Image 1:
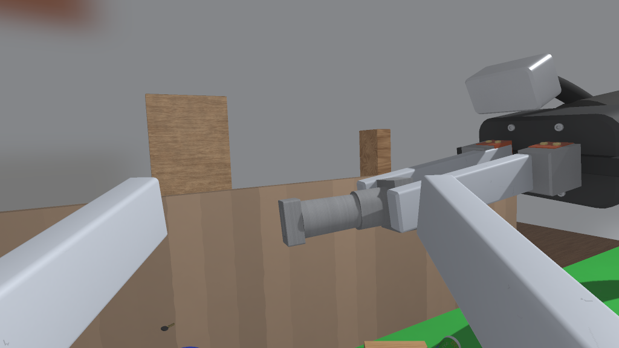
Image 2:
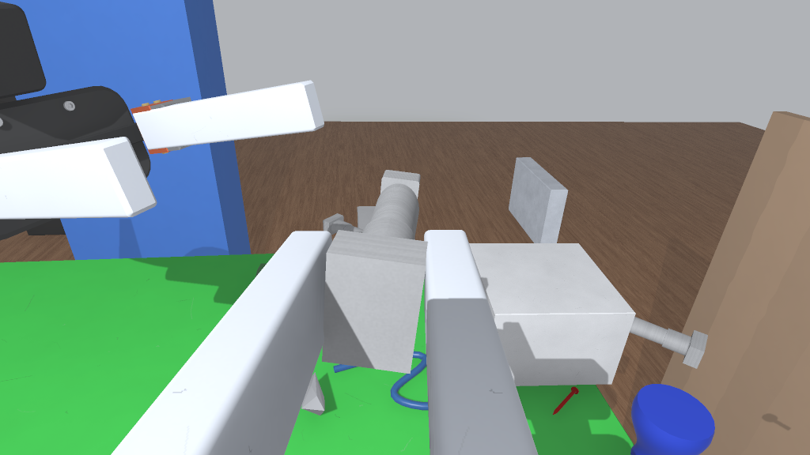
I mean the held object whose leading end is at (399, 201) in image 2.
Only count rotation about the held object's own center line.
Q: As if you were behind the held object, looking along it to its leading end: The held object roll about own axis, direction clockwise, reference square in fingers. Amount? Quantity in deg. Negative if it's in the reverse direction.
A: 7
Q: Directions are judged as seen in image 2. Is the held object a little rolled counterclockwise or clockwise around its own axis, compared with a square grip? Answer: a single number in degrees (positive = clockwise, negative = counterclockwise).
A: 7
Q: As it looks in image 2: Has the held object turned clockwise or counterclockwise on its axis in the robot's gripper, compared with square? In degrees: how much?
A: Clockwise, 7°
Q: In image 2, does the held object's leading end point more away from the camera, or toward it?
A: Away
